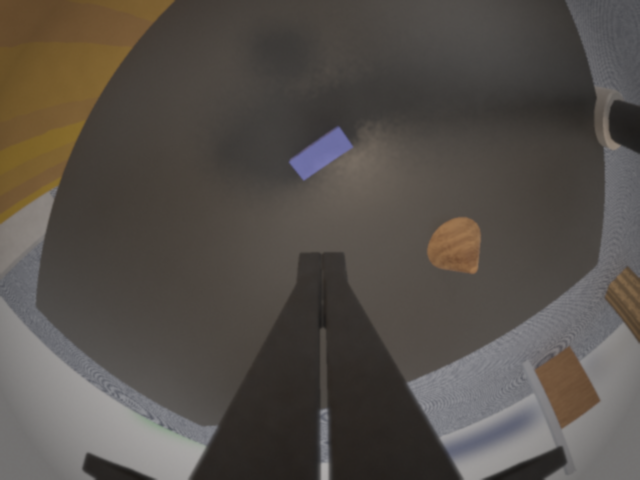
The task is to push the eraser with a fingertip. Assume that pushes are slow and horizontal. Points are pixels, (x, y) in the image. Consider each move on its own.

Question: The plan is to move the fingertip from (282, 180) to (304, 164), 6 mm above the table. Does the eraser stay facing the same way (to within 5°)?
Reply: Yes.

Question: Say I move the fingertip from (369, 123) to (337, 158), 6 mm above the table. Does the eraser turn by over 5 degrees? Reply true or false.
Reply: true

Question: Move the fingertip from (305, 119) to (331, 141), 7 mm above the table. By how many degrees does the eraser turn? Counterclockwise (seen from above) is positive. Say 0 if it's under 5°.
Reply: -28

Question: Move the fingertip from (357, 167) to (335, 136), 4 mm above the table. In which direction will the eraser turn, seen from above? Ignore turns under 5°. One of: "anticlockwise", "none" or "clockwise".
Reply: anticlockwise

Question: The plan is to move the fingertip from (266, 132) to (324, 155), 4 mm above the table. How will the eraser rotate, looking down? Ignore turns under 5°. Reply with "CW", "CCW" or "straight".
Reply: CCW

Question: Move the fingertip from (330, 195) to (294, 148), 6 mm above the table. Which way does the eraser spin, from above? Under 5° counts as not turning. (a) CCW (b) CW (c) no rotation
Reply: b

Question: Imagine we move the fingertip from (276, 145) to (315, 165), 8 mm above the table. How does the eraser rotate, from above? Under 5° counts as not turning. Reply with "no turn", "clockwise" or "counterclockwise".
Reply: counterclockwise

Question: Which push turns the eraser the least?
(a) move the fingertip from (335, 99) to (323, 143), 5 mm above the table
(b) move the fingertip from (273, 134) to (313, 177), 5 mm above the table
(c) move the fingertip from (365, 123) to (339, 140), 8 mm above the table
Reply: (c)

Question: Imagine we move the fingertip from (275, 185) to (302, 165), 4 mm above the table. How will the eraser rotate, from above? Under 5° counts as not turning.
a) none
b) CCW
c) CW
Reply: a

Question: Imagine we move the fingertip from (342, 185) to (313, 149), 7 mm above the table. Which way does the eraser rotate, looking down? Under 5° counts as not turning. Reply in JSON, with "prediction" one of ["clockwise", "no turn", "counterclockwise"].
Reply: {"prediction": "clockwise"}

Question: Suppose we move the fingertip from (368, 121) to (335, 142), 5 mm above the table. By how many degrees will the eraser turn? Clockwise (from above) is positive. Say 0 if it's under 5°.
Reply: 0

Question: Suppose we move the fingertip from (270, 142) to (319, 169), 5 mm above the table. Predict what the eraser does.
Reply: It slides, and turns counterclockwise by about 55° (seen from above).
